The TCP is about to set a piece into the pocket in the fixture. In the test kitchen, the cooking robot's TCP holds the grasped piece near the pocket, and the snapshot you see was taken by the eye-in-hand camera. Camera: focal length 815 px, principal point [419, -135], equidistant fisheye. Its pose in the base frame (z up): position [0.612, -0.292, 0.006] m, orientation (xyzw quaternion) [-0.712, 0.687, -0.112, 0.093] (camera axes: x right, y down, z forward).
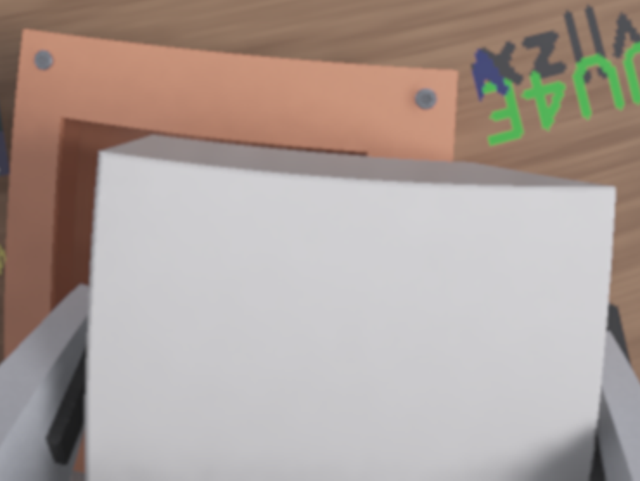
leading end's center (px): [303, 307]
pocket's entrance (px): [198, 290]
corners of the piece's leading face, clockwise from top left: [153, 134], [470, 162], [449, 449], [136, 437]
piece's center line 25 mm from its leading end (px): [319, 346]
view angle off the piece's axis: 15 degrees
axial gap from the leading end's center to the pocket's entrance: 6 mm
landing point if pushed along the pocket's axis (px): [307, 299]

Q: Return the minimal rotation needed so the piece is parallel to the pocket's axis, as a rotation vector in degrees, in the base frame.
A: [-11, -1, 0]

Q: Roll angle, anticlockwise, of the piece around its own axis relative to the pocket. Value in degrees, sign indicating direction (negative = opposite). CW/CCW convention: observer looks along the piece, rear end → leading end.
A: -1

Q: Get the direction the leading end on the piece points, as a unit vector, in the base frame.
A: [-0.02, 0.19, -0.98]

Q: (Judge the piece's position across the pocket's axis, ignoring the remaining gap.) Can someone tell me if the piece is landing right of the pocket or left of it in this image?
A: It's landing right of it.

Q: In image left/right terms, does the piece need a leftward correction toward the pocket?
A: Yes

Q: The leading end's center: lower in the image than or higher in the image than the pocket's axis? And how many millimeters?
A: 0 mm

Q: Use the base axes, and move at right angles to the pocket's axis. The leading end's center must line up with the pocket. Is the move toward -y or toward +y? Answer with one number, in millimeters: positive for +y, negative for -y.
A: 20

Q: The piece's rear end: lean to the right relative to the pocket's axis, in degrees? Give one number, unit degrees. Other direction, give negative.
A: 11

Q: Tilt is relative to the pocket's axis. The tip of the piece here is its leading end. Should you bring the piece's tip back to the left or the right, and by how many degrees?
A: The right, 11°
